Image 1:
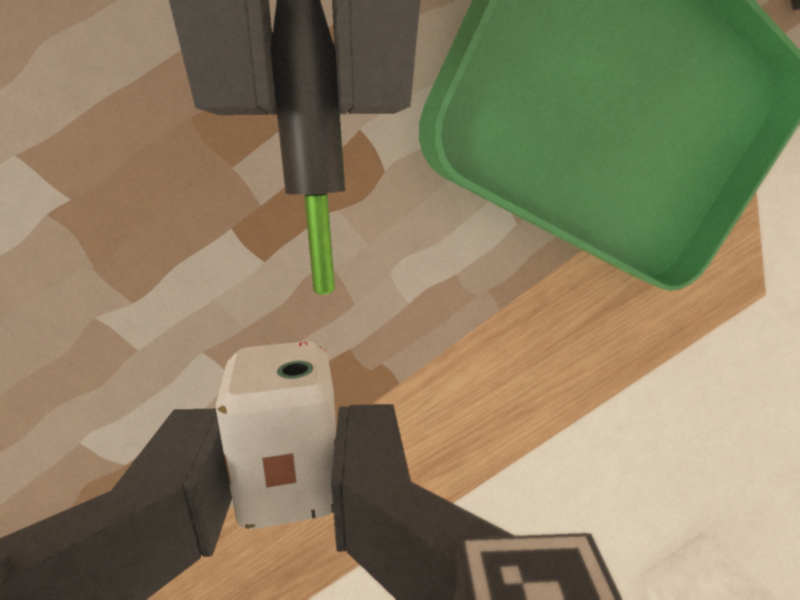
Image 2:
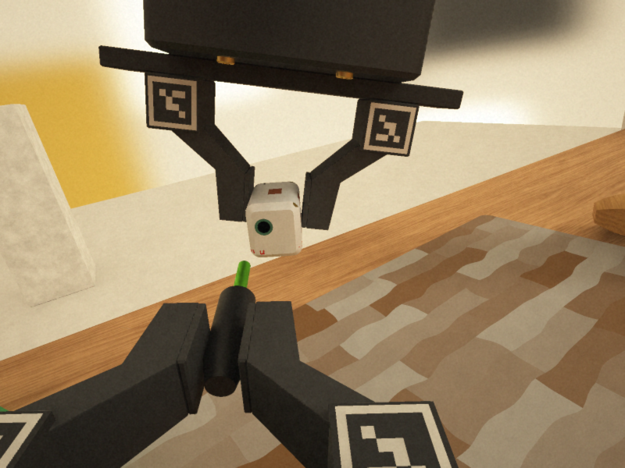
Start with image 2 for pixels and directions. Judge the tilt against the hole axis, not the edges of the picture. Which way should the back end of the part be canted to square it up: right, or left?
It should be canted left.
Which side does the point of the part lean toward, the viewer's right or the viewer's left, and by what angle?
The viewer's left, 2°
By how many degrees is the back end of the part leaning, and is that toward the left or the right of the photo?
2°, toward the right.
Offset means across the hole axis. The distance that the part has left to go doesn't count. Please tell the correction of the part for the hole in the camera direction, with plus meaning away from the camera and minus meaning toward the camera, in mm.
-9.8 mm
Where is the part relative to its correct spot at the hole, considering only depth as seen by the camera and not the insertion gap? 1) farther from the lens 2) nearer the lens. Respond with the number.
1
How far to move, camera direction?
9.8 mm toward the camera.
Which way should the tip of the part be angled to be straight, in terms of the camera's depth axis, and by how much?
Away from the camera, 3°
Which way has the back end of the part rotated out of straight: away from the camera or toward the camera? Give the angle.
Away from the camera, 3°
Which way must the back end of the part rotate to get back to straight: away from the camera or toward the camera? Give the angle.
Toward the camera, 3°
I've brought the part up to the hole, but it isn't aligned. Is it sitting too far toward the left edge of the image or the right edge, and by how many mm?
The left edge, 3.3 mm
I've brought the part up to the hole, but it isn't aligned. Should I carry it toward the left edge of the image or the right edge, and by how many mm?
The right edge, 3.3 mm
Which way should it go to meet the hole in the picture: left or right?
Right
